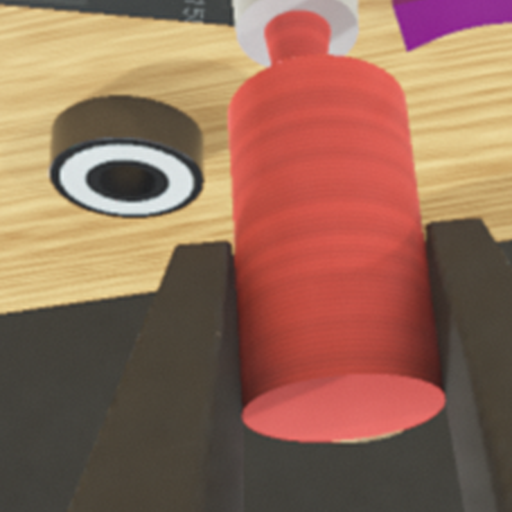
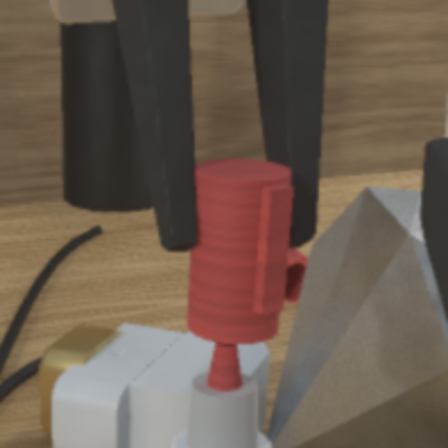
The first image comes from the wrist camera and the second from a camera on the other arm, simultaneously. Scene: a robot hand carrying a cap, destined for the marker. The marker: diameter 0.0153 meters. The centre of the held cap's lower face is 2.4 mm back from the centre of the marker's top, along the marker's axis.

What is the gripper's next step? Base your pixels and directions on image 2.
Move the cap 1.2 mm to the left and 2.1 mm toward the viewer. Then guide it straight on.
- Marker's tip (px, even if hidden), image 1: (301, 103)
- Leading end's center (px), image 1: (317, 111)
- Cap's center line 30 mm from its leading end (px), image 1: (340, 371)
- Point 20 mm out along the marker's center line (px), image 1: (309, 267)
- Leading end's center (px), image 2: (232, 328)
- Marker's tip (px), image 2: (226, 342)
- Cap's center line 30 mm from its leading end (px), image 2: (241, 188)
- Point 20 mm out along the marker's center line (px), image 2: (229, 251)
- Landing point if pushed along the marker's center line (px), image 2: (232, 338)
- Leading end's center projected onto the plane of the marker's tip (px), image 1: (316, 93)
